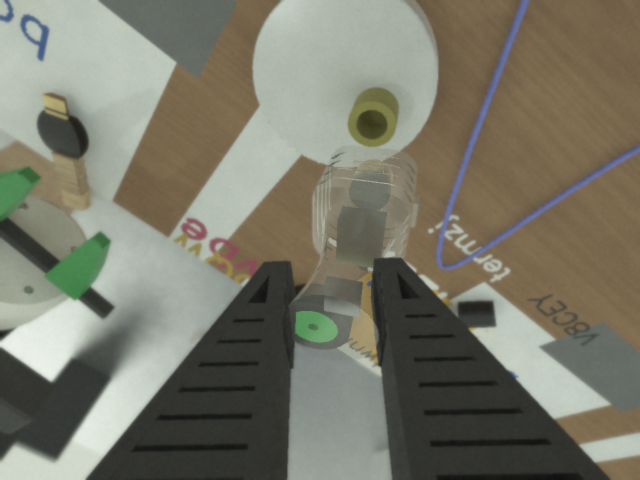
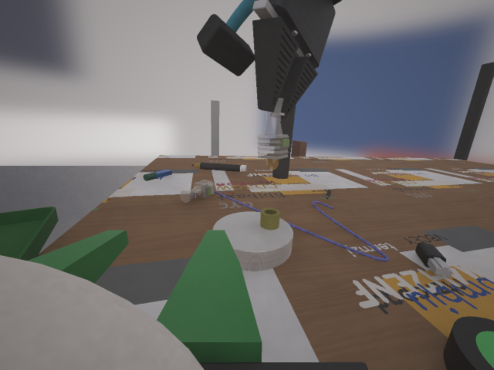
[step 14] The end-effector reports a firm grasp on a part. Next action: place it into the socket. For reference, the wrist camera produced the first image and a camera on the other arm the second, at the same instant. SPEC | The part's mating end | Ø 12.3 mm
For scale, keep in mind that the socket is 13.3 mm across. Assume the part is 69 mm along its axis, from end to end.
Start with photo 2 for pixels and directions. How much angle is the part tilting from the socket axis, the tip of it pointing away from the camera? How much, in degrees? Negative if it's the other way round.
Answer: -1
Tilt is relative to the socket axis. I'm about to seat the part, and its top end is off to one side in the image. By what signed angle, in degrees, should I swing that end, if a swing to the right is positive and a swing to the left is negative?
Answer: 3°
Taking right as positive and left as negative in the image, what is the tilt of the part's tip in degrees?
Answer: 3°
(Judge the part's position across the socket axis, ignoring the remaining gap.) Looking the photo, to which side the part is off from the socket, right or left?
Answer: Left
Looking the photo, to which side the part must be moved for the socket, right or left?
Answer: Right
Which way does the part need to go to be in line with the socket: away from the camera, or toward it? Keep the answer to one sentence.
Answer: It needs to go toward the camera.
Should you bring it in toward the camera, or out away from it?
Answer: In toward the camera
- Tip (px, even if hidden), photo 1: (375, 170)
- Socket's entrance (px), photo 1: (371, 125)
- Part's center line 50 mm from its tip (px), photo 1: (347, 268)
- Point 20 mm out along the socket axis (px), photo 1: (365, 147)
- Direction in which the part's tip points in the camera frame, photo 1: [0.24, -0.59, 0.77]
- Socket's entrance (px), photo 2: (270, 211)
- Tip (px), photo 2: (272, 168)
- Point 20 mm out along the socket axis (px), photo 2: (271, 193)
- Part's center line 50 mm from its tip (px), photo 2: (273, 119)
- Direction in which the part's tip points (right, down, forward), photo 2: [0.01, 0.97, 0.24]
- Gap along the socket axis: 45.0 mm
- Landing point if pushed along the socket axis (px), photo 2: (269, 208)
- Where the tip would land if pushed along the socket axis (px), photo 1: (388, 114)
